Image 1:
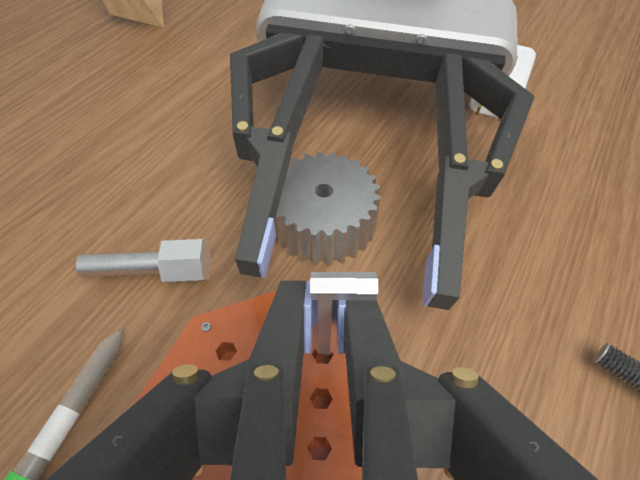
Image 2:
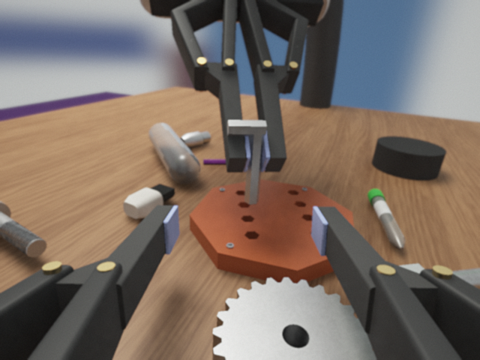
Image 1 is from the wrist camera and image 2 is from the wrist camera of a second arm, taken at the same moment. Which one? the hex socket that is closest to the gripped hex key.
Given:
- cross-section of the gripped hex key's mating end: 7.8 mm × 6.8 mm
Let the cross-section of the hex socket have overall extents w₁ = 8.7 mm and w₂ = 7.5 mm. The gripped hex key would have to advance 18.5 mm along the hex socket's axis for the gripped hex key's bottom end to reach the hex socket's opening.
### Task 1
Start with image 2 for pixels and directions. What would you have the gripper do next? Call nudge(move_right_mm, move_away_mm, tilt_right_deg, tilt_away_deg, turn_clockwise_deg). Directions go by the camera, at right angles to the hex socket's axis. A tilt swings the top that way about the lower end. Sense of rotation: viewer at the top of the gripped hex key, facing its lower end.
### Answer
nudge(1.6, -4.1, 0, 0, 1)

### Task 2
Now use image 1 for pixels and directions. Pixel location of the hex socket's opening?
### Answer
(322, 354)

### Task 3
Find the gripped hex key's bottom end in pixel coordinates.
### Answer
(324, 345)

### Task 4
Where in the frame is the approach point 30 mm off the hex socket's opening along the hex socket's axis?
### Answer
(322, 319)

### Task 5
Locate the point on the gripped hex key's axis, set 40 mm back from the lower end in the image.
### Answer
(324, 287)

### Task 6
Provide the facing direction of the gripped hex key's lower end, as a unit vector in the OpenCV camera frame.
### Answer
[0.01, 0.59, 0.81]

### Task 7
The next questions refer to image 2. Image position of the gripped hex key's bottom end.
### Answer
(251, 201)

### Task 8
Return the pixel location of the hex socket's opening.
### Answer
(251, 235)

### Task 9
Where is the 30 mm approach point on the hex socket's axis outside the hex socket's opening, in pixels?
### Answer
(255, 186)

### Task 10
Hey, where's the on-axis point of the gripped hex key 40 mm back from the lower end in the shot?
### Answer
(256, 129)

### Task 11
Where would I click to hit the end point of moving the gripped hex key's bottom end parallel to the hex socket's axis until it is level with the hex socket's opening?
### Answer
(249, 230)

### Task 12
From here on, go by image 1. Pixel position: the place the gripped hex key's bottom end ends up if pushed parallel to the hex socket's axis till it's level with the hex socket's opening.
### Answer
(324, 365)

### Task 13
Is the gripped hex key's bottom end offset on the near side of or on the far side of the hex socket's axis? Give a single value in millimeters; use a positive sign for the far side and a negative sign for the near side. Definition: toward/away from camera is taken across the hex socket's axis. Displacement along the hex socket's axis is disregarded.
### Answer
-4.4

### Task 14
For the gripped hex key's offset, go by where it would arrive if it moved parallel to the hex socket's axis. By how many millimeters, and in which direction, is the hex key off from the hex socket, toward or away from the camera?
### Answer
4.4 mm toward the camera

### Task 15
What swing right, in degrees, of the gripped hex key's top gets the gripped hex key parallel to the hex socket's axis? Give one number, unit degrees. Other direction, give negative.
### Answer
0.0
